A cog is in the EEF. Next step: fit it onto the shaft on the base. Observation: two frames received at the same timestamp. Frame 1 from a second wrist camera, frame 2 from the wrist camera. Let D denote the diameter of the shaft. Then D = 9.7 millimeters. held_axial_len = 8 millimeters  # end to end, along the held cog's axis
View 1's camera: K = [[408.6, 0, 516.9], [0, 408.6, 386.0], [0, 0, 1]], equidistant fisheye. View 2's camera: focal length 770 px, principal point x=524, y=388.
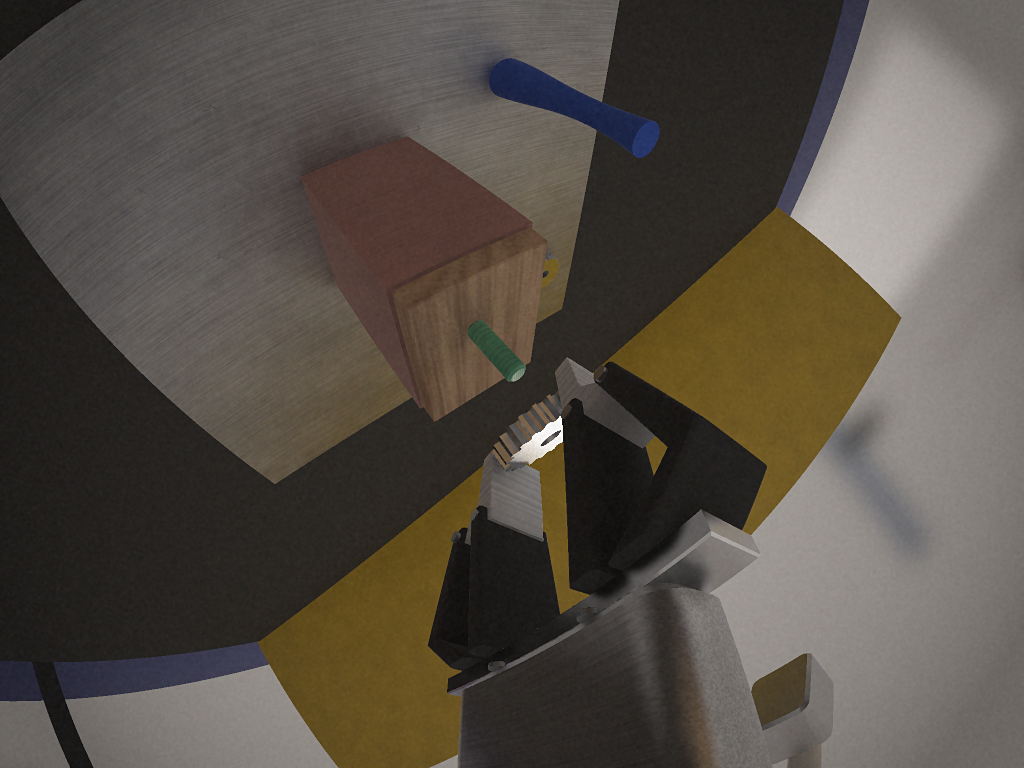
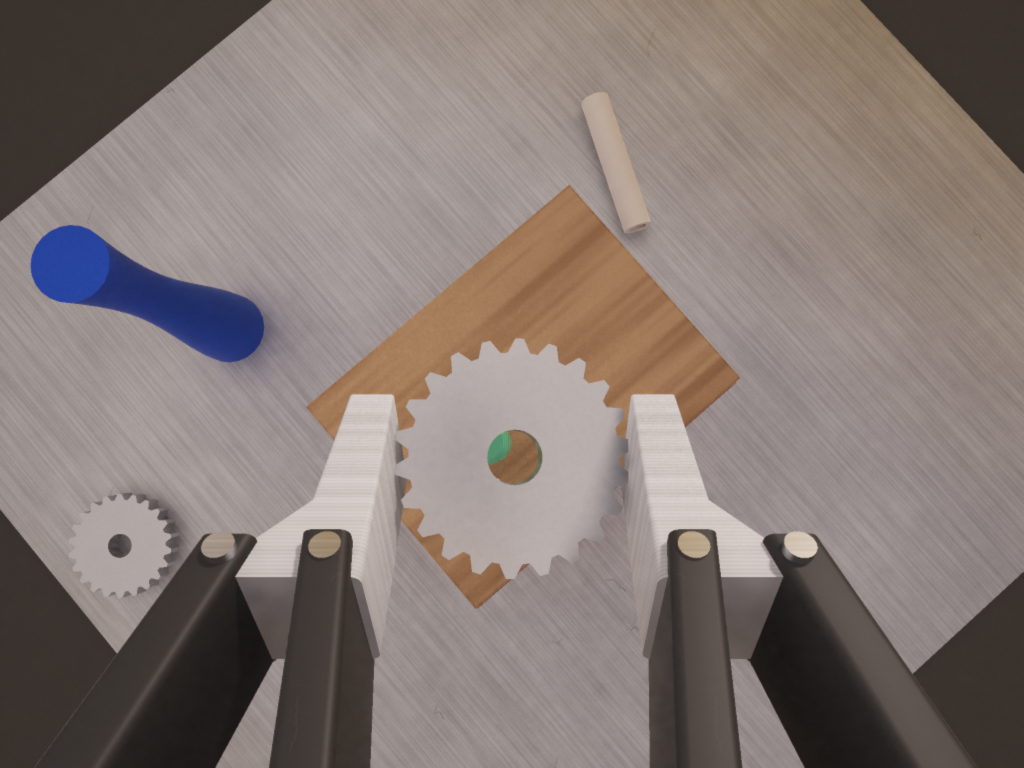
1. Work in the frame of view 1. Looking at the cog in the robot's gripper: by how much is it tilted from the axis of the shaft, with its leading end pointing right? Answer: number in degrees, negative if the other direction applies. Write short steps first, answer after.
Leading end at x=538, y=421
10 mm back along its center line: x=553, y=441
If it were straight, that would be at x=554, y=440
The difference has a component of 1.7 px left
At about 2.61 px/mm, that's 1.7 / 2.61 = 0.7 mm
Its rear end leans asin(0.7 / 10) = 4° that way, so its leading end points right
Answer: +4
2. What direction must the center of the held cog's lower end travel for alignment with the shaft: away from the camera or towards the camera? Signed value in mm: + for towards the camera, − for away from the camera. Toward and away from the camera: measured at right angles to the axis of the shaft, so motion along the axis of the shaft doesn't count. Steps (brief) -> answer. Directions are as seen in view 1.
Leading end at x=538, y=421, shaft at x=518, y=375
Gap along the axis ≈ 20.3 mm
Pushed straight on, it lands at x=506, y=385
Its miss has a component of 0.1 px away from the camera
Scale that way ≈ 0.97 px/mm
Offset = 0.1 / 0.97 = 0.1 mm
Answer: +0.1
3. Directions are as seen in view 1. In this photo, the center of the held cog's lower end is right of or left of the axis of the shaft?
Left
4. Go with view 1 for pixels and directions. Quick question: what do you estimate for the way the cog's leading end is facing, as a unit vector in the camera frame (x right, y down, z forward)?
[-0.57, -0.74, 0.35]
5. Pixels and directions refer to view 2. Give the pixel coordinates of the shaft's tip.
x=486, y=442
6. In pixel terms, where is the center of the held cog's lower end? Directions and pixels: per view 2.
x=512, y=456
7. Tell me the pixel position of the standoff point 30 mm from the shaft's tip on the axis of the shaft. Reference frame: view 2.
x=478, y=441
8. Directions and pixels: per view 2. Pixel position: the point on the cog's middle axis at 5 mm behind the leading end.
x=513, y=457
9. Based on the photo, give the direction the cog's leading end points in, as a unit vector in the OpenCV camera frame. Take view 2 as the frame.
[-0.07, 0.08, 0.99]
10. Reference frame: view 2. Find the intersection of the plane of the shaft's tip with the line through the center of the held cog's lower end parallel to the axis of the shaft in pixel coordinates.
x=513, y=455
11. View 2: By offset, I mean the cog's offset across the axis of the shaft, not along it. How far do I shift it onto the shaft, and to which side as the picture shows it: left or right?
5.9 mm to the left
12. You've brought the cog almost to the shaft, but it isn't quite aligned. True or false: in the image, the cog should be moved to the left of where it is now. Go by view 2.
True
